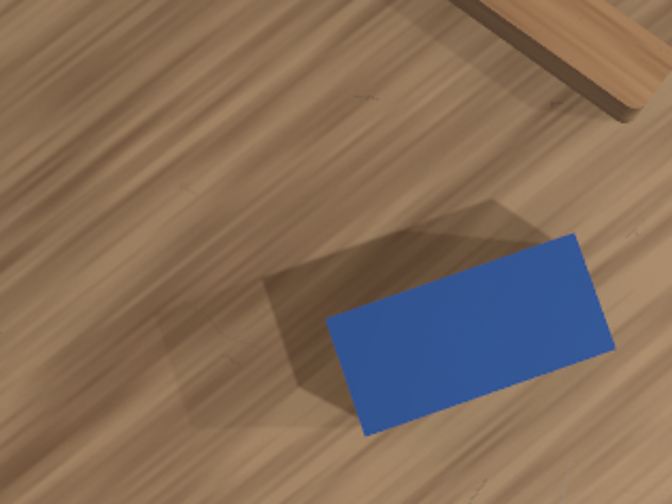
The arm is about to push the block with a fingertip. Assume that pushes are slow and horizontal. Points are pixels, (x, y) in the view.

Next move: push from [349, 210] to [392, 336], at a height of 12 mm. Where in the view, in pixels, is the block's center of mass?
[470, 334]

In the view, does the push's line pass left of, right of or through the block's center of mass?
Left of it

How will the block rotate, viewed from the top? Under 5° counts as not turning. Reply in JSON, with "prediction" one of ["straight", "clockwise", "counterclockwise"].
{"prediction": "counterclockwise"}
